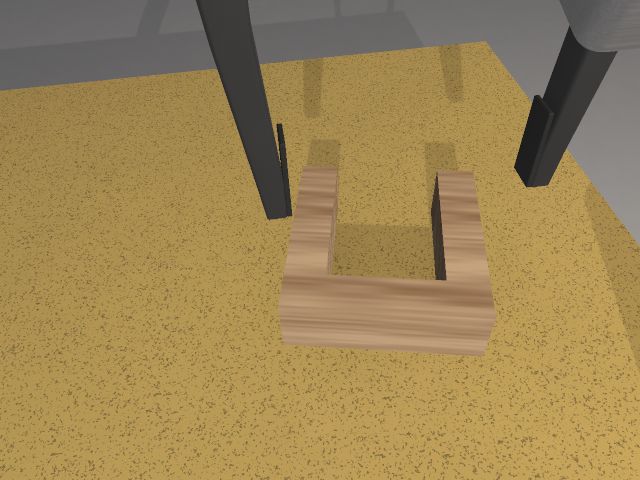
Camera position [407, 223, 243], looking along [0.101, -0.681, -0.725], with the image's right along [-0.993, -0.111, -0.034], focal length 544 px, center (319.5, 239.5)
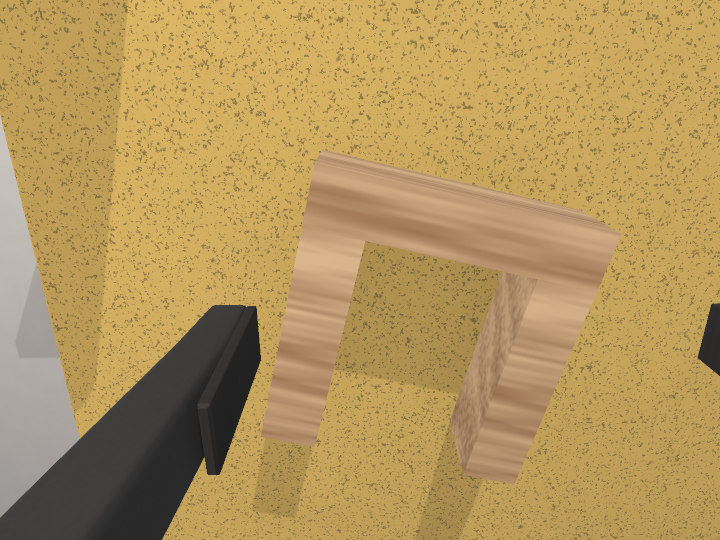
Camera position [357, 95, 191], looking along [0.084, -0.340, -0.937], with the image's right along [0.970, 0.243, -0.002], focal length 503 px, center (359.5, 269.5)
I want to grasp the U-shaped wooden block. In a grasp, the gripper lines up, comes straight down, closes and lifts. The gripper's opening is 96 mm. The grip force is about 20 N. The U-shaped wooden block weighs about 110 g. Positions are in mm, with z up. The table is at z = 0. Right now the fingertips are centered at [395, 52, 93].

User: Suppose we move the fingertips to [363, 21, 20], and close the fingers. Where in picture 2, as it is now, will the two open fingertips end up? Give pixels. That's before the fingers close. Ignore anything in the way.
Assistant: [196, 294] and [456, 292]

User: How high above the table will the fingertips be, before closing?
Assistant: 20 mm

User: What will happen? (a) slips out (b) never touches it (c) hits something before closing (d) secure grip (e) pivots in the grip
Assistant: d

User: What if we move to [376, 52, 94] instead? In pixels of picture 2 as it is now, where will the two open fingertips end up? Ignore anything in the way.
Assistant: [172, 315] and [624, 312]

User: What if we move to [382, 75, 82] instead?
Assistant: [230, 207] and [667, 205]
